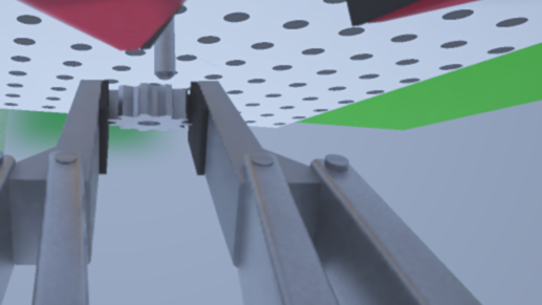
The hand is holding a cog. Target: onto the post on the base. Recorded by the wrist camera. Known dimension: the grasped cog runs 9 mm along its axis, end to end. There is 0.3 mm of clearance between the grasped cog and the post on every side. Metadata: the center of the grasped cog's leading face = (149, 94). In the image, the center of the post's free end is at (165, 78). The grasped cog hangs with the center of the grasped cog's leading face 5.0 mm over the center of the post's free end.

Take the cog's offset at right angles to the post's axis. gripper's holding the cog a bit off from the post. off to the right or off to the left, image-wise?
to the left
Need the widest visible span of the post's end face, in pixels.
13
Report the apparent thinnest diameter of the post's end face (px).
3
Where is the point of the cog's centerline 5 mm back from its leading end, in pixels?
(149, 110)
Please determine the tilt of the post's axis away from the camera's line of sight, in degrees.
74
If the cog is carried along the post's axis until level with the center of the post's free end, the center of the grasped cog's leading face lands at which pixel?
(149, 78)
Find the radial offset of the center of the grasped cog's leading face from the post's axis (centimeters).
0.49
